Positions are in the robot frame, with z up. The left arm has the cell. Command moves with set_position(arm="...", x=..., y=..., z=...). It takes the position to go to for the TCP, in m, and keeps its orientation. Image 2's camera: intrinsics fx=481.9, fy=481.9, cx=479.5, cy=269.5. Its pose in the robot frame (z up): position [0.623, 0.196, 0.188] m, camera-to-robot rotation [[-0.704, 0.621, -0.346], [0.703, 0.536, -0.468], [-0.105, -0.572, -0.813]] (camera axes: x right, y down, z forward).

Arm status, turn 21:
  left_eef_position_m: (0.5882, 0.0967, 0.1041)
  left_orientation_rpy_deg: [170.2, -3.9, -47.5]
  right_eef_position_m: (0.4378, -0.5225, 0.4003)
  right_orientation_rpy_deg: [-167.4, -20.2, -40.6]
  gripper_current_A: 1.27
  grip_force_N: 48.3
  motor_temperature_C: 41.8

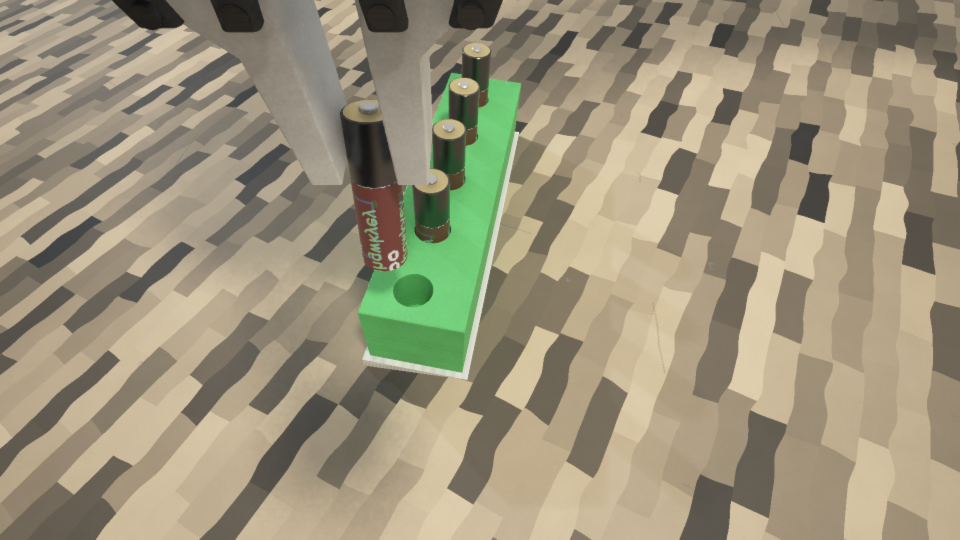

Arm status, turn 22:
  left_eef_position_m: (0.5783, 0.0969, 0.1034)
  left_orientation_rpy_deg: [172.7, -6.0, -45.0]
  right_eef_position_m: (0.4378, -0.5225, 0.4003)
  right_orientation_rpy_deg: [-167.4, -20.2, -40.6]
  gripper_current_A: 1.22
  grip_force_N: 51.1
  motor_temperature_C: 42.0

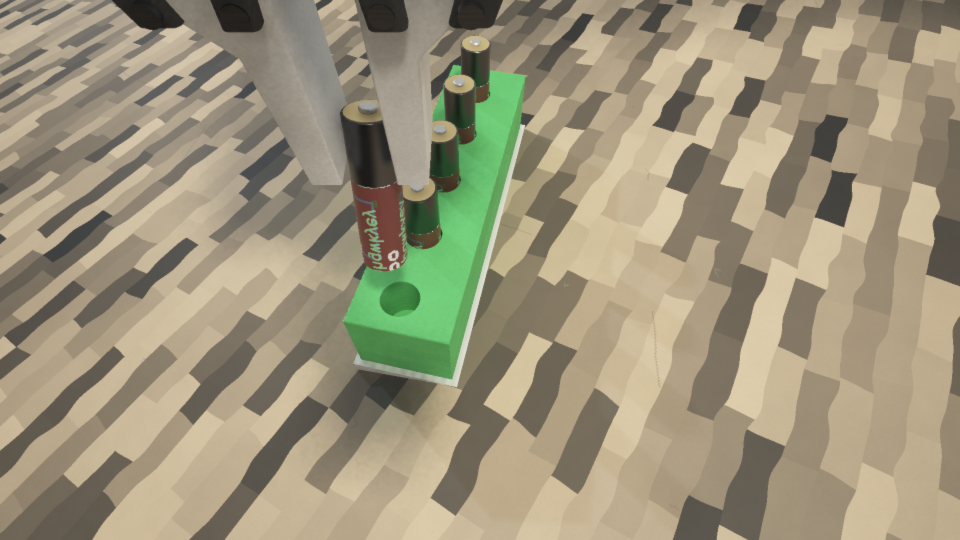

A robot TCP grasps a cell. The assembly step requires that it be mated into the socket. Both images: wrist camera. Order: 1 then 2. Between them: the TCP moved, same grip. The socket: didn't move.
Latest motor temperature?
42.0 C
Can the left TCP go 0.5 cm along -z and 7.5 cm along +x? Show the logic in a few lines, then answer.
Now at (0.5783, 0.0969, 0.1034)
Move by (0.0750, 0.0000, -0.0050)
x: 0.5783 + 0.0750 = 0.6533
y: 0.0969 + 0.0000 = 0.0969
z: 0.1034 - 0.0050 = 0.0984
=> set_position(arm="left", x=0.6533, y=0.0969, z=0.0984)
